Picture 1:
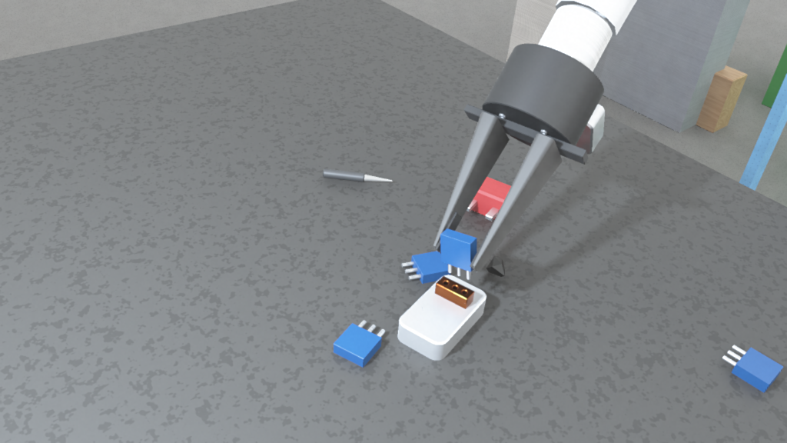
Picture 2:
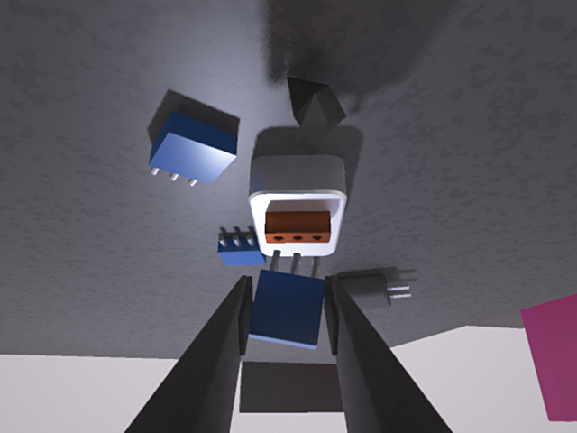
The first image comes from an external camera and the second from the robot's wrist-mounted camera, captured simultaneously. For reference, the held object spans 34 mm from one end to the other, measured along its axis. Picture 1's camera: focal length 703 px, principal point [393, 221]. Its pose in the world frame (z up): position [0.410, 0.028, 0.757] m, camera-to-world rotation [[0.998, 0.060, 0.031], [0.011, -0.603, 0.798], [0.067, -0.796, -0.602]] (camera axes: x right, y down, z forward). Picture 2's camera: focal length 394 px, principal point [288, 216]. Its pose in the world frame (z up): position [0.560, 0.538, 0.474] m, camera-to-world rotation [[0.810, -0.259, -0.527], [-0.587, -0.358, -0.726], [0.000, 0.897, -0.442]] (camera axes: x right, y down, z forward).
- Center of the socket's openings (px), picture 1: [455, 287]
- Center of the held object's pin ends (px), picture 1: [459, 275]
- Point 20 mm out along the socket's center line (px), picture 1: [458, 266]
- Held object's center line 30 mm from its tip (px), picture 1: [458, 240]
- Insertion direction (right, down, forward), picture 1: [-0.07, 0.80, 0.60]
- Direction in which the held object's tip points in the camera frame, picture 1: [0.07, 0.85, 0.52]
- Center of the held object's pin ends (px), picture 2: [297, 253]
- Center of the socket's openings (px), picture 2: [297, 238]
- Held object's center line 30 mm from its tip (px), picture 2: [284, 330]
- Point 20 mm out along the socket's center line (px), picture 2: [298, 285]
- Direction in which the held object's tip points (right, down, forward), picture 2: [0.17, -0.89, 0.43]
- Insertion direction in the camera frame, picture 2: [0.00, -0.90, 0.44]
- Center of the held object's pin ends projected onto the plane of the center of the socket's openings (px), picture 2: [297, 233]
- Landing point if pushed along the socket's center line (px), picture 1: [458, 283]
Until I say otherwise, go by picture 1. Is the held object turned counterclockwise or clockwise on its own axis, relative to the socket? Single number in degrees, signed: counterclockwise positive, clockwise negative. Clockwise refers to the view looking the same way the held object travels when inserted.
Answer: -1.4
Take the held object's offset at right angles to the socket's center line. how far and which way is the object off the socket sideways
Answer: 1.7 mm right
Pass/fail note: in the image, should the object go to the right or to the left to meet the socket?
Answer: To the left
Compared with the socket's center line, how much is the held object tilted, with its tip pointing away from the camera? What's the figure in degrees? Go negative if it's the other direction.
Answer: -4.2
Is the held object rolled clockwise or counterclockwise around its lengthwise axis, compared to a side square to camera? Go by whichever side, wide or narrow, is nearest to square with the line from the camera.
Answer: Clockwise
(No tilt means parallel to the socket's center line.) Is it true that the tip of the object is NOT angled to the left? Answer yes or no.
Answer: yes
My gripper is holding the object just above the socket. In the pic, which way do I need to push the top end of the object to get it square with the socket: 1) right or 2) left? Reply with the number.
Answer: 1
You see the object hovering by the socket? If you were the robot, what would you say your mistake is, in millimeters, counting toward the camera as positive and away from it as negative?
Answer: -4.3 mm
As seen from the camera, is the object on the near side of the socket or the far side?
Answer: far
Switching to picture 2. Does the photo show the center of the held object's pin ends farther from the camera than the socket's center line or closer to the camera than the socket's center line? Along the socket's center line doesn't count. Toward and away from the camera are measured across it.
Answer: Closer
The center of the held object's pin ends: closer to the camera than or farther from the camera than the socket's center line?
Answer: Closer
